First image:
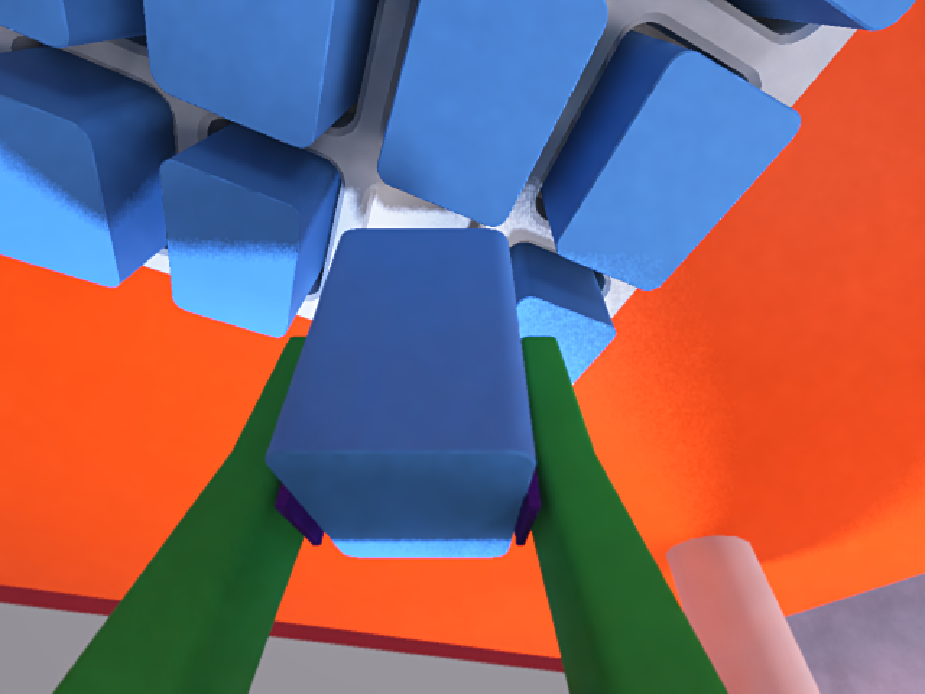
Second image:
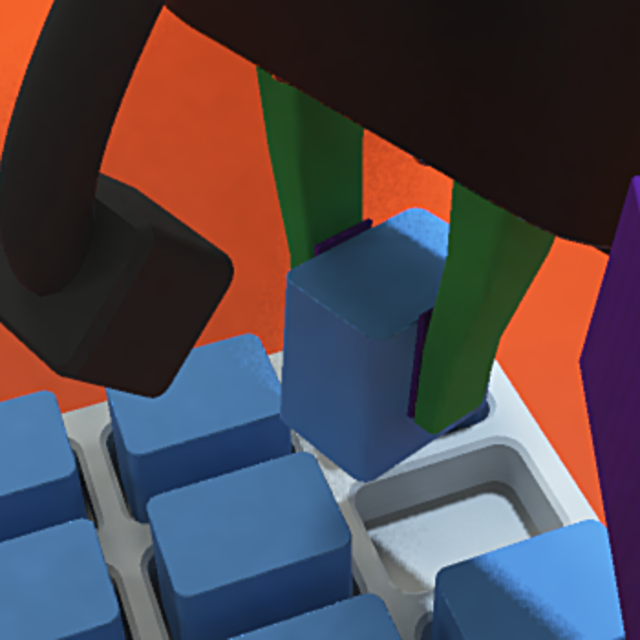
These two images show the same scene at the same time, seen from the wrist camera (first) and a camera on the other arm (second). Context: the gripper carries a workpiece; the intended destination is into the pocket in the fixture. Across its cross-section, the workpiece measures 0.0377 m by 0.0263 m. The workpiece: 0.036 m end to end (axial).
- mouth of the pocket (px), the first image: [408, 272]
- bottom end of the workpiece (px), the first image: [430, 316]
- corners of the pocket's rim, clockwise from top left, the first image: [373, 180], [489, 228], [434, 341], [339, 309]
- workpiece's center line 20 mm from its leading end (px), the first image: [423, 409]
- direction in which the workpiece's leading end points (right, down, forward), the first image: [0.00, -0.76, 0.65]
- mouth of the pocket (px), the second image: [458, 511]
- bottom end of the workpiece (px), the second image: [383, 408]
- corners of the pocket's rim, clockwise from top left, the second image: [347, 486], [511, 435], [574, 536], [399, 595]
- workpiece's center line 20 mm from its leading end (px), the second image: [391, 334]
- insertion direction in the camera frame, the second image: [0.03, 0.75, 0.66]
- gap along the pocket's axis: 37 mm
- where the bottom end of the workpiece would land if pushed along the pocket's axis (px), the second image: [380, 517]
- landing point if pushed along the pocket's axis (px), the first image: [445, 225]

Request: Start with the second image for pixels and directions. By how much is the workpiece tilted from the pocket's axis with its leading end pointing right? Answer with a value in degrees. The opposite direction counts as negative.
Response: -3

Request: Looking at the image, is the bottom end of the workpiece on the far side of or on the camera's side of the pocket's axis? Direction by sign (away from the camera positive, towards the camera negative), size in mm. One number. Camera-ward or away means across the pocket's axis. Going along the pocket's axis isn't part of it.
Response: -4

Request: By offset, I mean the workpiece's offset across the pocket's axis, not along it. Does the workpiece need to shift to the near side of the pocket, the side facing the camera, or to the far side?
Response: far

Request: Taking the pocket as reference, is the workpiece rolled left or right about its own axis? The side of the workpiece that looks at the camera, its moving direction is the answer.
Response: right

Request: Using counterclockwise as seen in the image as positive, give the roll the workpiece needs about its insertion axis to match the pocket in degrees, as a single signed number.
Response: -22

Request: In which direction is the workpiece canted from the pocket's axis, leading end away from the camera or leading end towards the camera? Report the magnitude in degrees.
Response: 7° towards

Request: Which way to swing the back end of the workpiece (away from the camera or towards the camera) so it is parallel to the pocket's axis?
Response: towards

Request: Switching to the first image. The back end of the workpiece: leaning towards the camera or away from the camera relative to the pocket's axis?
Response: away
